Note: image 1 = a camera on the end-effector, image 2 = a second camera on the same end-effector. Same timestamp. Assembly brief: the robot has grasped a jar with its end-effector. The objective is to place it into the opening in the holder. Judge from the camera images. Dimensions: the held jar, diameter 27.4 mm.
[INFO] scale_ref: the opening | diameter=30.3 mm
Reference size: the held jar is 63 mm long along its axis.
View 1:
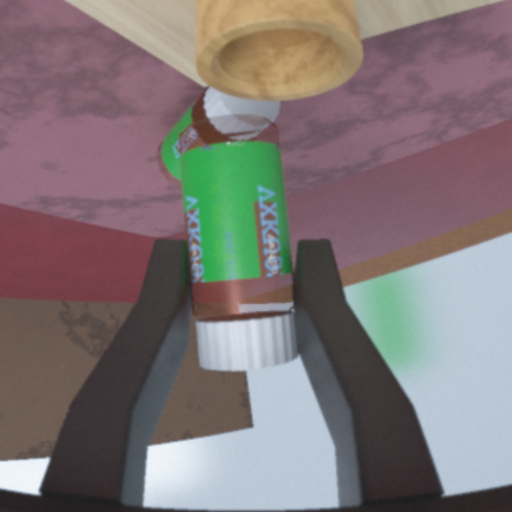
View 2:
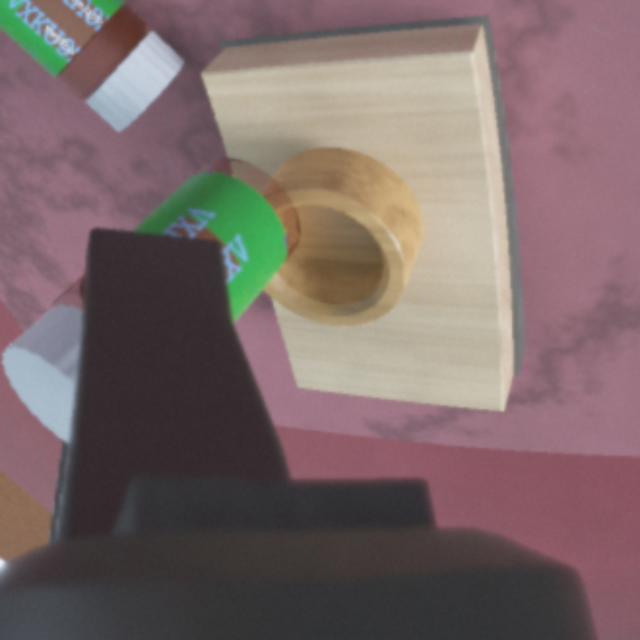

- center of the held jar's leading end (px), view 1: (227, 126)
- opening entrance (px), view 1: (279, 65)
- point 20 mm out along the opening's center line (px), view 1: (284, 140)
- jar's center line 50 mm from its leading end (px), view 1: (244, 311)
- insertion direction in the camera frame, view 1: [-0.02, -0.94, 0.33]
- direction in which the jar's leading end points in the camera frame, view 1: [-0.09, -0.98, 0.20]
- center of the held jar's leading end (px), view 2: (250, 206)
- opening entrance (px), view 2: (320, 262)
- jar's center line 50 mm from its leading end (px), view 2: (104, 356)
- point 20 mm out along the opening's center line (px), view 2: (289, 318)
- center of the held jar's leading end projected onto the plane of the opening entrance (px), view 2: (264, 186)
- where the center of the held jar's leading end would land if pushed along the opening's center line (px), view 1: (227, 99)
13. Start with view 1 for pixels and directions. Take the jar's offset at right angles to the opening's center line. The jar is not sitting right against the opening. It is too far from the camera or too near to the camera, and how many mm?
Too far from the camera, by 18 mm.
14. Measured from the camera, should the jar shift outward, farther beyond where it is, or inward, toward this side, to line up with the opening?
Inward
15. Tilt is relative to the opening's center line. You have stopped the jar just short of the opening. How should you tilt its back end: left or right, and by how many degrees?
Left, 3°
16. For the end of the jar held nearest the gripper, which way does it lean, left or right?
right
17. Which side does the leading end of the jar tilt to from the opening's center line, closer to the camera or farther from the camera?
closer
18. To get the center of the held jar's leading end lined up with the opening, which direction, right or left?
right
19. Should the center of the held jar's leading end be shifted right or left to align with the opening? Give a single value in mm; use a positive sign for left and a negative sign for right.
-14
